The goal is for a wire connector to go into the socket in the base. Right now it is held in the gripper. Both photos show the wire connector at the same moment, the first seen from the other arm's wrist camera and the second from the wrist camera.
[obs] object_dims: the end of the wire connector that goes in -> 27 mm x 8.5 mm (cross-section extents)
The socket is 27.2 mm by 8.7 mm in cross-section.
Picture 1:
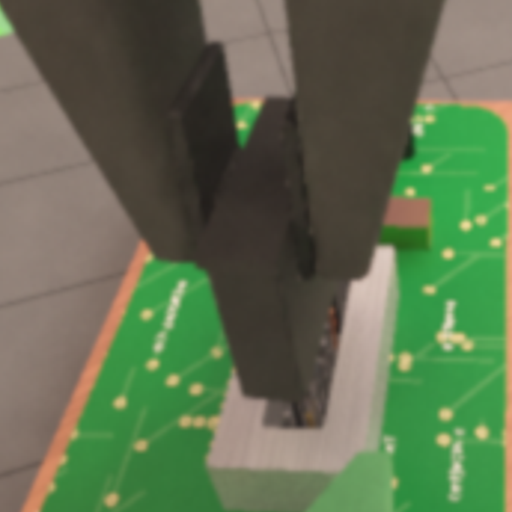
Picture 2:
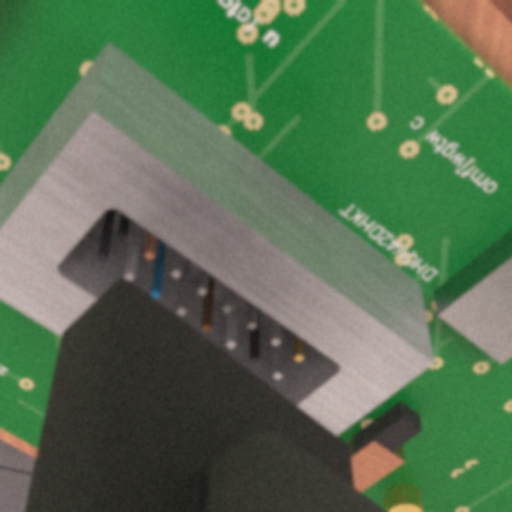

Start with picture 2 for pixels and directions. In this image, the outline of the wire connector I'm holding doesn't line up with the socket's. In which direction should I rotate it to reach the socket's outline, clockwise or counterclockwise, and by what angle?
Counterclockwise, 3°.
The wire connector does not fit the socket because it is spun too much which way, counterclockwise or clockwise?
clockwise
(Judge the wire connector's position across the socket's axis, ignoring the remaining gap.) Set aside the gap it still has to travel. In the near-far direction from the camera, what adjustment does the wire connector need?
Move it nearer the camera.
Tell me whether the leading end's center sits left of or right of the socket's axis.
right
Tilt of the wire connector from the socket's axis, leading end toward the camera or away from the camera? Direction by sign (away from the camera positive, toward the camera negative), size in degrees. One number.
1
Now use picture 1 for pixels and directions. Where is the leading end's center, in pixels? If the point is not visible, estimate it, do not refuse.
(298, 317)
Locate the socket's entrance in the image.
(310, 344)
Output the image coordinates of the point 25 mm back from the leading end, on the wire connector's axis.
(273, 187)
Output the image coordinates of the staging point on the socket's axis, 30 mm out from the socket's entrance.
(277, 200)
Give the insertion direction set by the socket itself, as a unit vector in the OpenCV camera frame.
[0.03, 0.76, 0.65]
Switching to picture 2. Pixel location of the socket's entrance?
(203, 320)
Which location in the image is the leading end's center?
(212, 393)
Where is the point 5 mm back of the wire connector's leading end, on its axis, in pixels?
(210, 433)
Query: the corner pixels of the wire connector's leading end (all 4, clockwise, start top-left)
(57, 335), (122, 272), (354, 446), (286, 492)
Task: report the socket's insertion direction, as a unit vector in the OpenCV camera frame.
[0.06, -0.73, 0.68]
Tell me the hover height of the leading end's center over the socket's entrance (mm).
8 mm
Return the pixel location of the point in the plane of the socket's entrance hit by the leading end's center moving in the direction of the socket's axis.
(215, 330)
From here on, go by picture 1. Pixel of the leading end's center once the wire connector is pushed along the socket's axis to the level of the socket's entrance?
(307, 353)
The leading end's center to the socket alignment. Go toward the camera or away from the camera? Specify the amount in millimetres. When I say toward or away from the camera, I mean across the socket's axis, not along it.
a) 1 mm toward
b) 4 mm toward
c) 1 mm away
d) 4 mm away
c
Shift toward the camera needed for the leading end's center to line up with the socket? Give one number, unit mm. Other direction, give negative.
-1
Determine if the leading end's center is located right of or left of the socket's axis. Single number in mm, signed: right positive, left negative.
-1
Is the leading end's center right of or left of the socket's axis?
left
